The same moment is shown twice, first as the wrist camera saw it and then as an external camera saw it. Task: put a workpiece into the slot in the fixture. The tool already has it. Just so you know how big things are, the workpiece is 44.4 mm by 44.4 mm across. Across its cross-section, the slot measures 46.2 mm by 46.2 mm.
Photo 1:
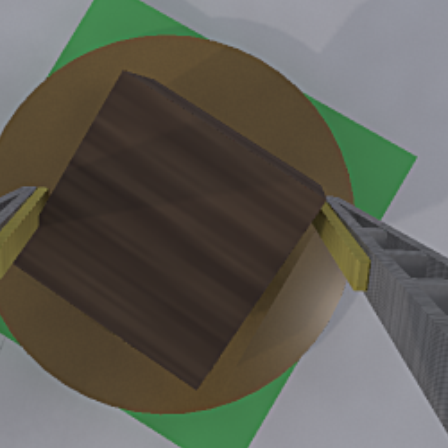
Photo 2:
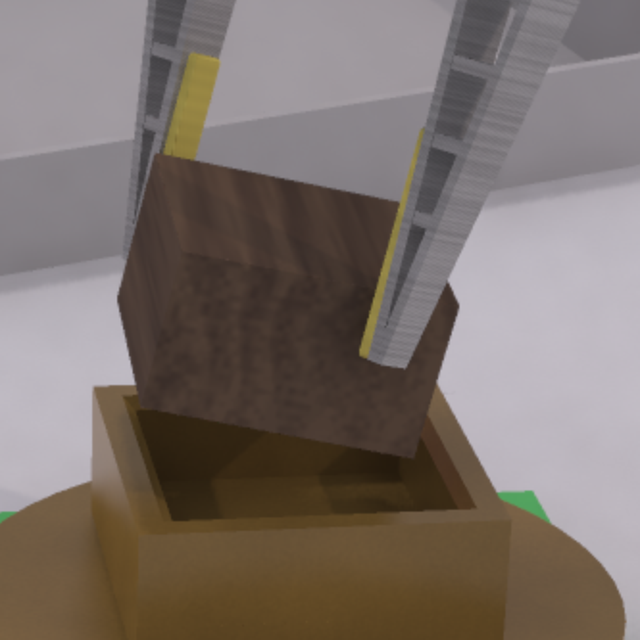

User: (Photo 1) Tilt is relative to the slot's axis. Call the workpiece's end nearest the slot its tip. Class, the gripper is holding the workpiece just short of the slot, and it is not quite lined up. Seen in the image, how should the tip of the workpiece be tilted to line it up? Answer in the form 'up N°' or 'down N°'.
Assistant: down 10°
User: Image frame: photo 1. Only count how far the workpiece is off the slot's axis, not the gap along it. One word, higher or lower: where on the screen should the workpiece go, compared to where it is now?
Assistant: lower
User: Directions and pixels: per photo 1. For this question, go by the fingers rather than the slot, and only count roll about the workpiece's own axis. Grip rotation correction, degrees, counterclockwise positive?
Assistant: +30°
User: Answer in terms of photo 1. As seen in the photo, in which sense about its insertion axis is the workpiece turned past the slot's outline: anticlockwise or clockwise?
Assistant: clockwise
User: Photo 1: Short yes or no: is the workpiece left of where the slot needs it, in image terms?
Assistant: No
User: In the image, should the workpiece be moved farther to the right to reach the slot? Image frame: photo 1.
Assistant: No
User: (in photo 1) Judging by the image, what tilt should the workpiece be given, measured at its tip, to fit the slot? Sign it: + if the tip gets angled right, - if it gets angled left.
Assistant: -7°
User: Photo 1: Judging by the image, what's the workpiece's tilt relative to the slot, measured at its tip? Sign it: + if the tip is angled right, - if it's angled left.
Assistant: 7°
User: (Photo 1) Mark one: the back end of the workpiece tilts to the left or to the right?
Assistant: left
